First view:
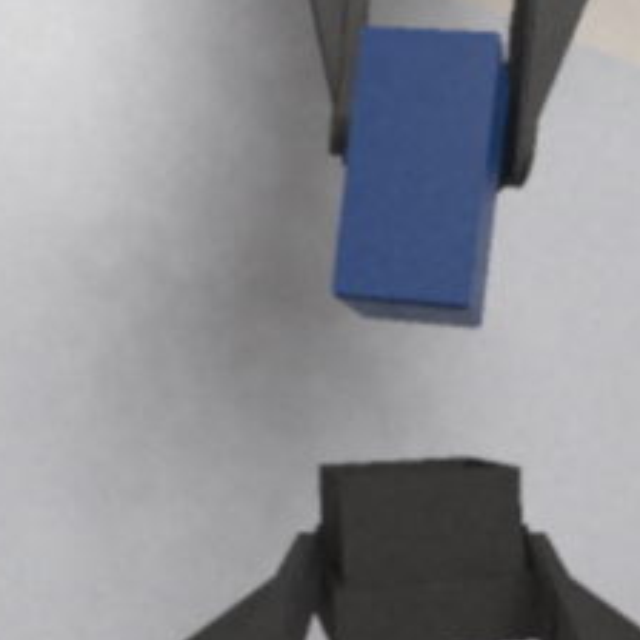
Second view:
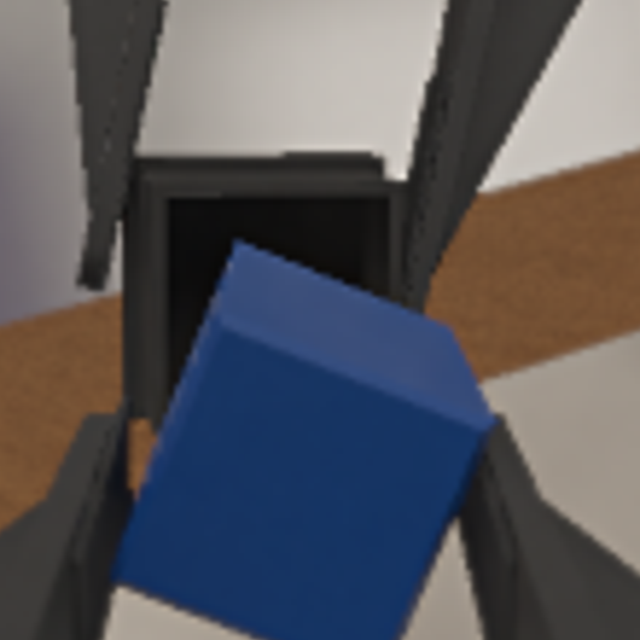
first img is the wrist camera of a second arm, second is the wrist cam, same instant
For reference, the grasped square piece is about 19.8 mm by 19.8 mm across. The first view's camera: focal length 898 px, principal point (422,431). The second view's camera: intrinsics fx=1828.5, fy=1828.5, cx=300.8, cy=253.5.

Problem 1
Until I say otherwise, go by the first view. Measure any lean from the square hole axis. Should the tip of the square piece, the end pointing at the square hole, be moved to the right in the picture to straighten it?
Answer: Yes

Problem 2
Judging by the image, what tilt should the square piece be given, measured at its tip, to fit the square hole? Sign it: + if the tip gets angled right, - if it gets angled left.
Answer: 9°

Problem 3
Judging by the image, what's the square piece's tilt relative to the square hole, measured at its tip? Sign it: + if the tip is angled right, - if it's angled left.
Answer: -9°

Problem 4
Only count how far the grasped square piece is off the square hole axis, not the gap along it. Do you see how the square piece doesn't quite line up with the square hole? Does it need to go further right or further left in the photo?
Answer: It needs to go further left.

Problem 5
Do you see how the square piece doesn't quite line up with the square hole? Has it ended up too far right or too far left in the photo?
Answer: It's ended up too far right.

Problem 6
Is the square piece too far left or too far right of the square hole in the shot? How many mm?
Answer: Right, 0.6 mm

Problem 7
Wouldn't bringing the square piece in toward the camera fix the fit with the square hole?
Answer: Yes

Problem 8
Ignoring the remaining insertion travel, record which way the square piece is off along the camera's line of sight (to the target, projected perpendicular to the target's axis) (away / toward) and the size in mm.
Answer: Away, 3.9 mm

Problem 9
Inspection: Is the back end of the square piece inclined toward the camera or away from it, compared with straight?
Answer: The back end is inclined 3° away from the camera.

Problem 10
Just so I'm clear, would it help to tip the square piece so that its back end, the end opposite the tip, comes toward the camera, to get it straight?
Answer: Yes
